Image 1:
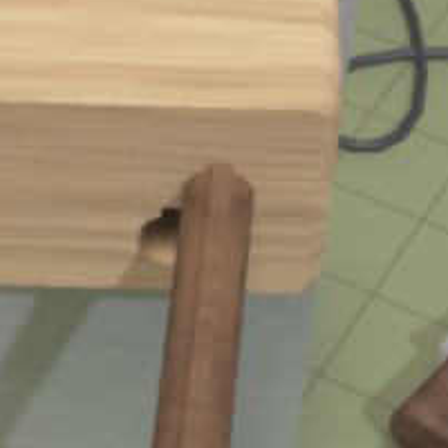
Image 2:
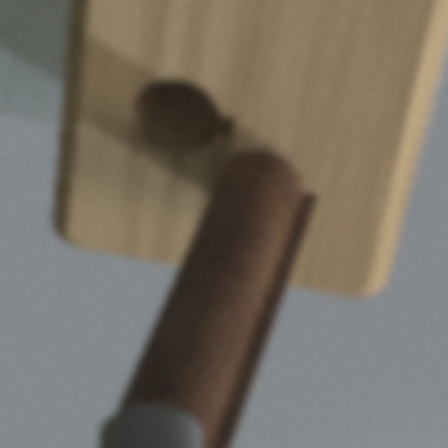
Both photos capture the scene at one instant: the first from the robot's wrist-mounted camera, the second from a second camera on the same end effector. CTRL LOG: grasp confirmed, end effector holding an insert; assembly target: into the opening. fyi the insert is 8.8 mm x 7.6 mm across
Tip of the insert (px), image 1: (219, 193)
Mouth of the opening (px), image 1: (171, 240)
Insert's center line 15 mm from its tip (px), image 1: (206, 310)
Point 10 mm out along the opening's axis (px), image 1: (167, 309)
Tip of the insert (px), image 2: (260, 188)
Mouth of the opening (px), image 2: (175, 117)
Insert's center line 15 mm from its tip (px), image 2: (223, 282)
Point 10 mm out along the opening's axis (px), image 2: (157, 185)
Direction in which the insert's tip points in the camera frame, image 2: [0.25, -0.61, 0.75]
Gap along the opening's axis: 0.8 mm
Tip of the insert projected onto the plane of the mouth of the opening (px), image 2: (261, 182)
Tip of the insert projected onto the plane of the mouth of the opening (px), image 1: (219, 188)
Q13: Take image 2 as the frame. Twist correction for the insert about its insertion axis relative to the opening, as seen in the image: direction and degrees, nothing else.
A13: counterclockwise 4.1°
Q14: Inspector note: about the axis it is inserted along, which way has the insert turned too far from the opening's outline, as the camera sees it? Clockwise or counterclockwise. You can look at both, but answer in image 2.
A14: clockwise
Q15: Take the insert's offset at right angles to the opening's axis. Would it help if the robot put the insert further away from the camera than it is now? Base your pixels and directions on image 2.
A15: No
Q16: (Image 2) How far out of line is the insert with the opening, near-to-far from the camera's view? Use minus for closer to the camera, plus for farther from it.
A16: +4.7 mm
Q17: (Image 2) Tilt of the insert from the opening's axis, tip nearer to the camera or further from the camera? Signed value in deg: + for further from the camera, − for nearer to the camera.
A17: 3.3
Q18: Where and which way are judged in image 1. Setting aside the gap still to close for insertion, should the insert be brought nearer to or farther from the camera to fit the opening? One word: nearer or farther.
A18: farther
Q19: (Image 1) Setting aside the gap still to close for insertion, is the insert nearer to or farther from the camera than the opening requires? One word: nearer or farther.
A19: nearer
